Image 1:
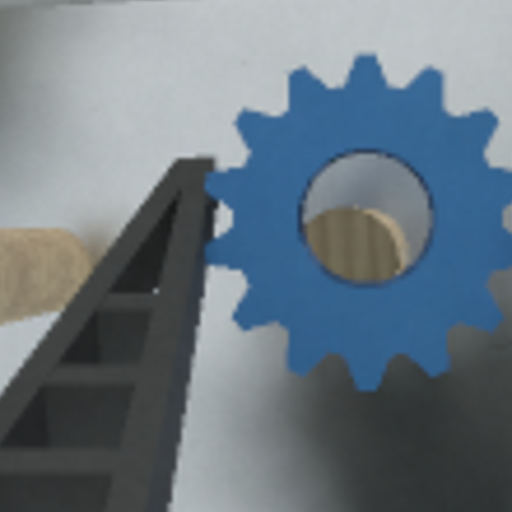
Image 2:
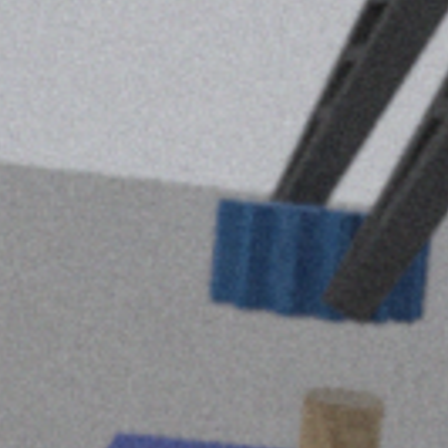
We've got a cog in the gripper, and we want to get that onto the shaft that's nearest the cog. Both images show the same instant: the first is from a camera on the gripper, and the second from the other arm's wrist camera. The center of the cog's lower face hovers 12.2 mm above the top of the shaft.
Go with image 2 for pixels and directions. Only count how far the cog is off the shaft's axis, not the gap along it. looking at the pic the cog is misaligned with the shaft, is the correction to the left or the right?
to the right
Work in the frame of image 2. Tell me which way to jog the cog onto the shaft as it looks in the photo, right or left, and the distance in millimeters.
Right, 6 millimeters
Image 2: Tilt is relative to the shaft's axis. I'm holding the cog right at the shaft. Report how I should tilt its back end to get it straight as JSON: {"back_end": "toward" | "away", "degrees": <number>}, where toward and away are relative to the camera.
{"back_end": "toward", "degrees": 2}
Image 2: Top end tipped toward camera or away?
away
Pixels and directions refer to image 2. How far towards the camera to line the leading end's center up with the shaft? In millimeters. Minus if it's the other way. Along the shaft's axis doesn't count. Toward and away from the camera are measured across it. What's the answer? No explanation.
1
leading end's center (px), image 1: (366, 217)
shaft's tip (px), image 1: (345, 262)
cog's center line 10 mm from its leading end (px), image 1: (366, 218)
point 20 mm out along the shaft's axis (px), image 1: (334, 267)
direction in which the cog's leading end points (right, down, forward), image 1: [0.02, 0.18, 0.98]
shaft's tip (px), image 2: (344, 396)
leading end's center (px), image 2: (315, 308)
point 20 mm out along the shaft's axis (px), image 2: (360, 260)
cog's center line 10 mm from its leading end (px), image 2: (322, 240)
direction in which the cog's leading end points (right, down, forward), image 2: [-0.10, 0.99, 0.06]
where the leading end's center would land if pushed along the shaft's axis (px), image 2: (306, 391)
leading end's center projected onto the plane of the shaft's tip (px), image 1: (371, 217)
